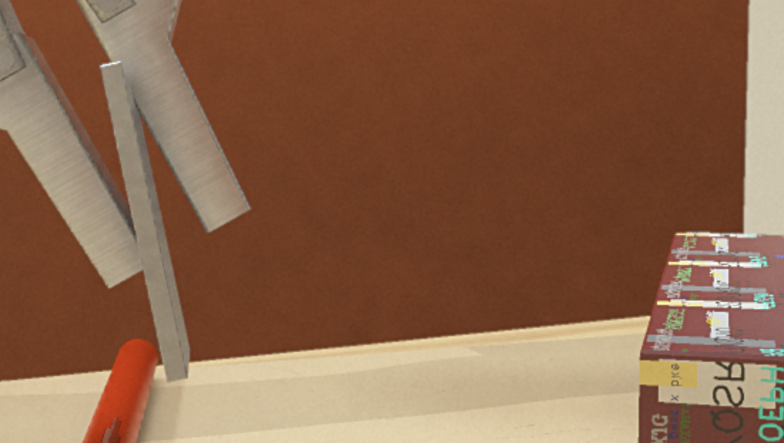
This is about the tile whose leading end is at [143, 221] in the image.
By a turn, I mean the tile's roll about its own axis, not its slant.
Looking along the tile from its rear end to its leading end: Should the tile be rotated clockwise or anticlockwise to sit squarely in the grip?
Clockwise

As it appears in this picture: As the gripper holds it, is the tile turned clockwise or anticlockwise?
Clockwise

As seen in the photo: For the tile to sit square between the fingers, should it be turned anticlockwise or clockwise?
Anticlockwise
